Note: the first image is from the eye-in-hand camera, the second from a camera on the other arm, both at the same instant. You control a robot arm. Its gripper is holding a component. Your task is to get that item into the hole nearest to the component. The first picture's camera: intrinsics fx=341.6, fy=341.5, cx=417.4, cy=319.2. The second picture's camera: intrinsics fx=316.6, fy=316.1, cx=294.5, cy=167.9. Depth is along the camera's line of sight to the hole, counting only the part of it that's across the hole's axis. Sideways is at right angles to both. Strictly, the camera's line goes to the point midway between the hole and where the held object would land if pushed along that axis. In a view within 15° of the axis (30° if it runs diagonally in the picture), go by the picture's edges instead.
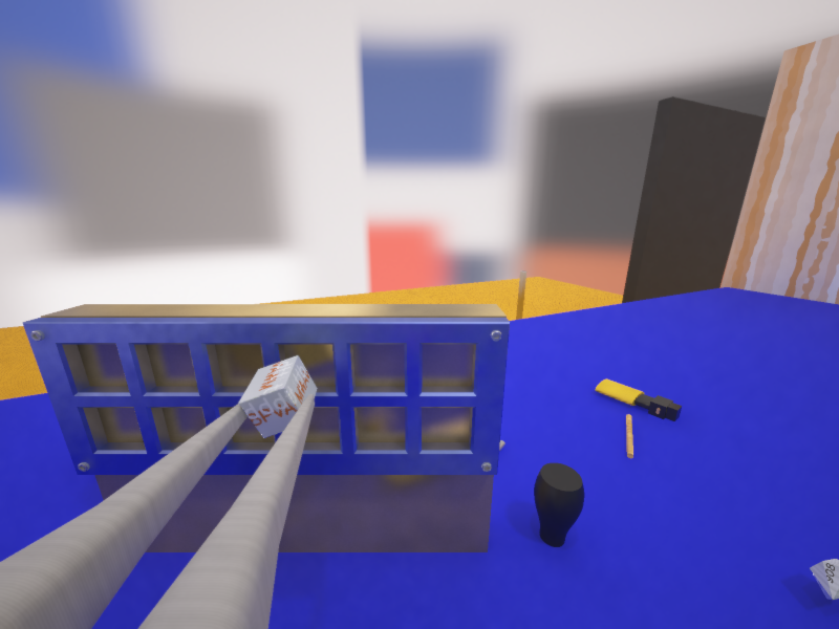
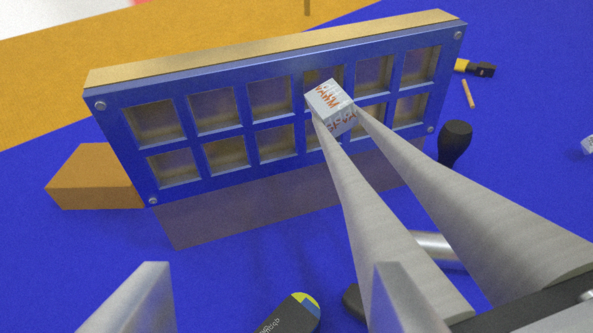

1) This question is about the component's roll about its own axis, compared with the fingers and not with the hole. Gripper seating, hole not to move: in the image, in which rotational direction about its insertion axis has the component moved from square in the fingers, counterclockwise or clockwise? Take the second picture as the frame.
Counterclockwise
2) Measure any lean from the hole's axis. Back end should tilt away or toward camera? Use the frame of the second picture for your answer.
toward
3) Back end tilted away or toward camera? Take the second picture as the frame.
away
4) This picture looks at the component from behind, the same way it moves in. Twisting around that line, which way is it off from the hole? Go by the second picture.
Counterclockwise.
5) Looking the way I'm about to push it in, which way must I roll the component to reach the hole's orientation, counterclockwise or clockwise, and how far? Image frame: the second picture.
Clockwise, 19°.
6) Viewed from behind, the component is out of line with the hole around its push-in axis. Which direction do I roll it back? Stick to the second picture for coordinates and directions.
Clockwise
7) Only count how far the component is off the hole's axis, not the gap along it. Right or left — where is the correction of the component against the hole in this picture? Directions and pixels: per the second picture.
Right
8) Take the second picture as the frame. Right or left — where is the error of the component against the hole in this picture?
Left
